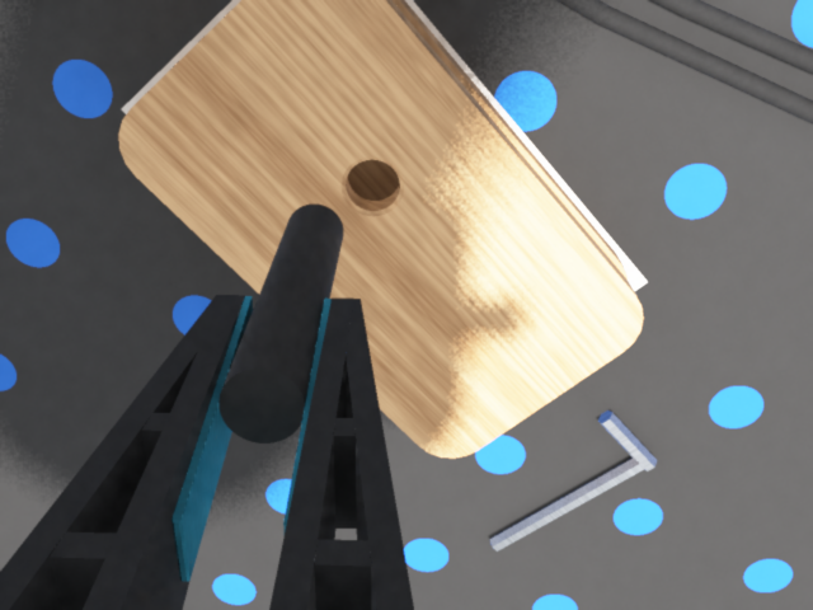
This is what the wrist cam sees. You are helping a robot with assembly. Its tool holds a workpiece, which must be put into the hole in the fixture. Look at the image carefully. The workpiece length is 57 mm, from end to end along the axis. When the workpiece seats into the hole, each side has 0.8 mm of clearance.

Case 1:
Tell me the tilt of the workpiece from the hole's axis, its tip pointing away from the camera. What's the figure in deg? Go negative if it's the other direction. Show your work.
If it were straight, the workpiece would be seen about 24° from end-on
It's seen about 21° from end-on
Its rear end leans 24 - 21 = 3° nearer to the camera, so its tip points further from the camera
Answer: +3
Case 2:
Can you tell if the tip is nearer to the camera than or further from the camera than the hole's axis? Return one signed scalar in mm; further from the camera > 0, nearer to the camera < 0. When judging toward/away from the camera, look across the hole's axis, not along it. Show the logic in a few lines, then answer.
Tip at [315, 231], hole at [372, 187]
Gap along the axis ≈ 35.3 mm
Pushed straight in, it lands at [333, 161]
Its miss has a component of 17.1 px nearer to the camera
Scale that way ≈ 4.72 px/mm
Offset = 17.1 / 4.72 = 3.6 mm
Answer: -3.6
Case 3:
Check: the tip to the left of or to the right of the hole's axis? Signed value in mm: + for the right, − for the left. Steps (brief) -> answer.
Tip at [315, 231], hole at [372, 187]
Gap along the axis ≈ 35.3 mm
Pushed straight in, it lands at [333, 161]
Its miss has a component of 43.3 px to the left
Scale that way ≈ 5.0 px/mm
Offset = 43.3 / 5.0 = 8.7 mm
Answer: -8.7
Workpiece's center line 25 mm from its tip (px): [297, 290]
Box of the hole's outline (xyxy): [345, 161, 399, 212]
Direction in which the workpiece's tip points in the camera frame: [0.01, -0.41, 0.91]
